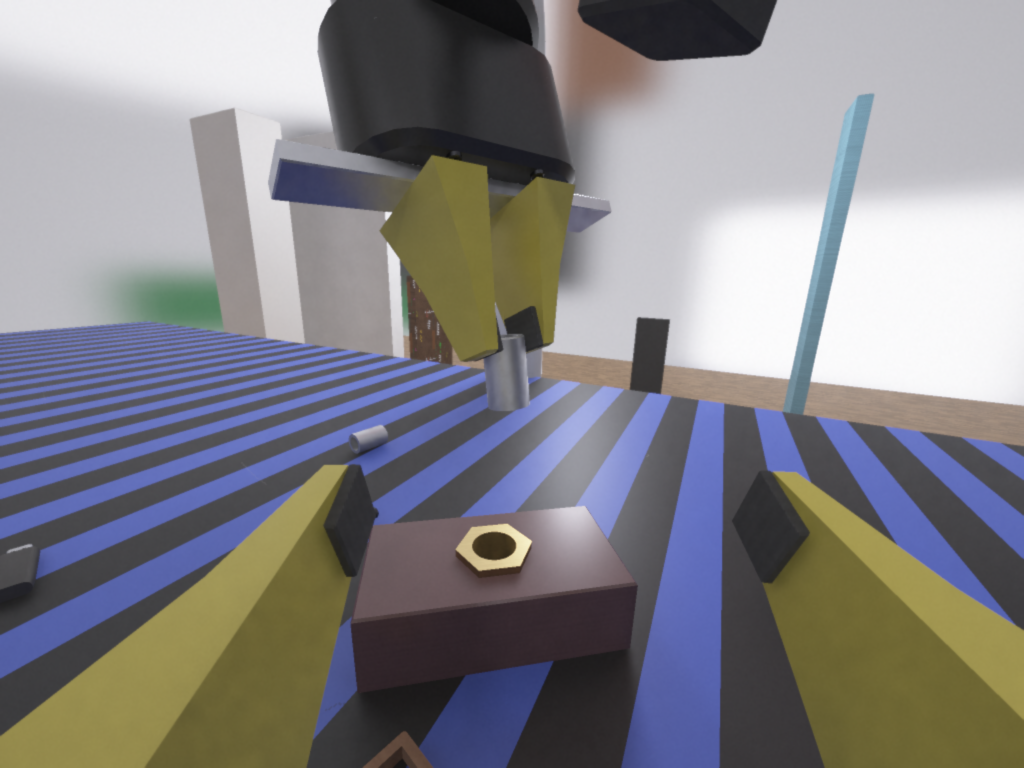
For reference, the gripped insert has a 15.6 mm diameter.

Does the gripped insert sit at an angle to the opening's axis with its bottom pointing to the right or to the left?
Right
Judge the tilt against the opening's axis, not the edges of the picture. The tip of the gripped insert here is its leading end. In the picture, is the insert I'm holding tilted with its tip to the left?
No
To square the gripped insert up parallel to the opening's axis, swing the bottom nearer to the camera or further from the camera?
Further
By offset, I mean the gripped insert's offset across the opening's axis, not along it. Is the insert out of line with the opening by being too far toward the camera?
No
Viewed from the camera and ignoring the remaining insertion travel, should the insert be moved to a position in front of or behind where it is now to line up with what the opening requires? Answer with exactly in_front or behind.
in_front
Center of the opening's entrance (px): (494, 545)
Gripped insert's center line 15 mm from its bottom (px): (505, 365)
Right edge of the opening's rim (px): (516, 545)
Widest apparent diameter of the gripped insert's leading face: 42 px
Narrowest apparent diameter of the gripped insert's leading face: 11 px
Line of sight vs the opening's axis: 53°
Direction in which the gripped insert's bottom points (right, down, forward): [0.09, 0.97, 0.21]
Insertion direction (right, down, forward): [-0.02, 0.96, 0.27]
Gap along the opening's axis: 57.9 mm
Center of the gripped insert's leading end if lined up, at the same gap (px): (496, 408)
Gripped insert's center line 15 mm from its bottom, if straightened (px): (509, 366)
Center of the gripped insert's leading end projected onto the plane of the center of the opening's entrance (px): (506, 538)
